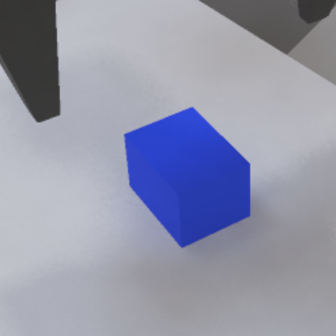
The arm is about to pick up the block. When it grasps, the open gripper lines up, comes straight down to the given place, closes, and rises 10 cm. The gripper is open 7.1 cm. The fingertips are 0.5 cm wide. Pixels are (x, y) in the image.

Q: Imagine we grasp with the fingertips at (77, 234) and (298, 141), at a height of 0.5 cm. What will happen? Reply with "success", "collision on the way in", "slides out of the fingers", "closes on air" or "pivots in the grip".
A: success
